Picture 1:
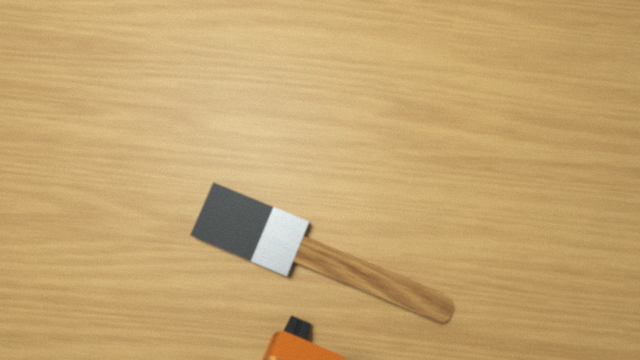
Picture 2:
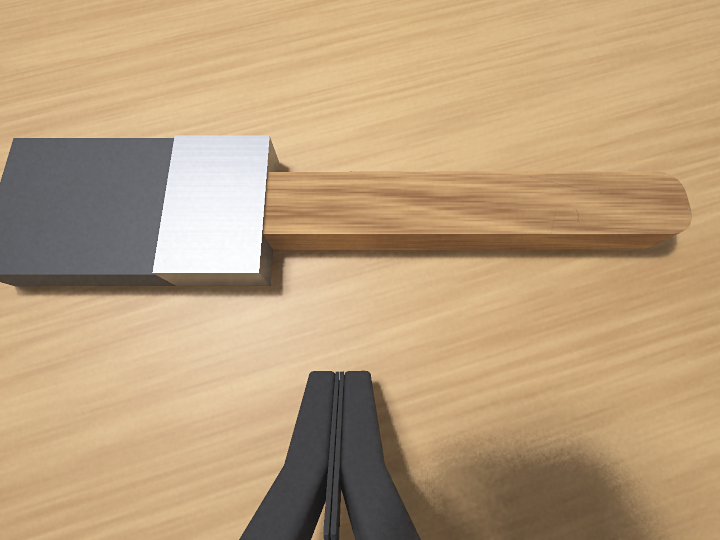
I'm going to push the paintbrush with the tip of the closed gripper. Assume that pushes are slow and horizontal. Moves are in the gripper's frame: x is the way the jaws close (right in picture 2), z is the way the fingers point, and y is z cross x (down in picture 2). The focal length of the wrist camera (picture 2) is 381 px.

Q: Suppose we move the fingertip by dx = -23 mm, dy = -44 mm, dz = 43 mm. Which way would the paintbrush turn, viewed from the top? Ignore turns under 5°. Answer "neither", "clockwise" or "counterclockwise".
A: neither
